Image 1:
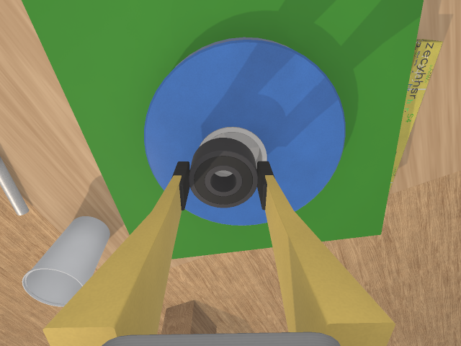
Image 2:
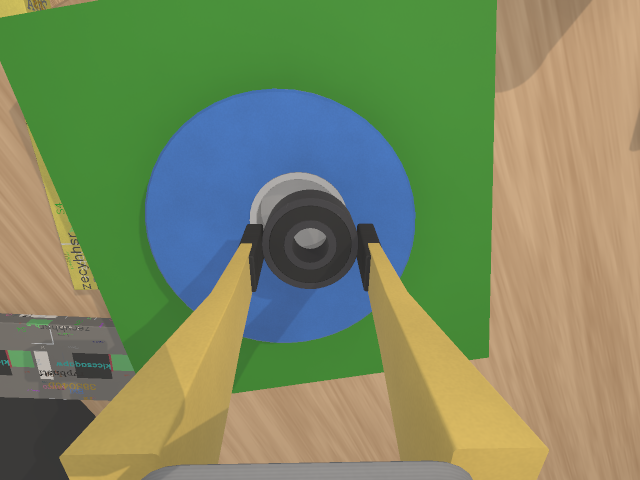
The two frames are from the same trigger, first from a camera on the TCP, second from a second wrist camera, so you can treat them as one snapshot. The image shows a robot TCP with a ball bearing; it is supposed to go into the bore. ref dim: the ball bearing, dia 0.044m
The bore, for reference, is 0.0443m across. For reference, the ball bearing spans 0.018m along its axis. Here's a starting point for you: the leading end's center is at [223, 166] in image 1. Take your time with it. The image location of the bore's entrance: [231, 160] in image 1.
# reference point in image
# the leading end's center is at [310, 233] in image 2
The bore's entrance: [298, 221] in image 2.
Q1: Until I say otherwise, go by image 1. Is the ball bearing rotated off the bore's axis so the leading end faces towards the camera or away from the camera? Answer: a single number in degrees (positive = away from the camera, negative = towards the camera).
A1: -2
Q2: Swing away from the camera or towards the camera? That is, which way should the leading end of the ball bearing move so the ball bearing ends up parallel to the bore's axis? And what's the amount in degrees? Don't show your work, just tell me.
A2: away, 2°
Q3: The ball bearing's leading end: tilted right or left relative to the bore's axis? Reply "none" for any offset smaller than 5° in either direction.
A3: none
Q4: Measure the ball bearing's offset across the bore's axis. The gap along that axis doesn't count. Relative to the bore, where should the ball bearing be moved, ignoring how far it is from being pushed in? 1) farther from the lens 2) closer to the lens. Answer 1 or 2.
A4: 1
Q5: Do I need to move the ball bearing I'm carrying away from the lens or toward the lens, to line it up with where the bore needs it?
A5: I need to move it away from the lens.
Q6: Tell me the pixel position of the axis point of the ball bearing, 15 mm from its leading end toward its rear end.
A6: [223, 178]
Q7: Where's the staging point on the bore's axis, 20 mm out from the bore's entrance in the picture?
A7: [232, 174]
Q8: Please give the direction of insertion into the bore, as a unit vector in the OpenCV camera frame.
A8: [-0.01, -0.51, 0.86]
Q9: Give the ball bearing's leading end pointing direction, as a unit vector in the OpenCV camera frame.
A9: [-0.01, -0.54, 0.84]
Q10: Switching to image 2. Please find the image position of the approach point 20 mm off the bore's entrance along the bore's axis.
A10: [297, 235]
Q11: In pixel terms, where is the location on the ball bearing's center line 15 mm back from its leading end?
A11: [310, 243]
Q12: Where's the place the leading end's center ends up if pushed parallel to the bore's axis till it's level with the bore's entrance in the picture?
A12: [310, 224]
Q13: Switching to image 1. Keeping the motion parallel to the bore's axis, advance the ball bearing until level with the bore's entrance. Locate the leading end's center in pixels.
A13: [223, 158]
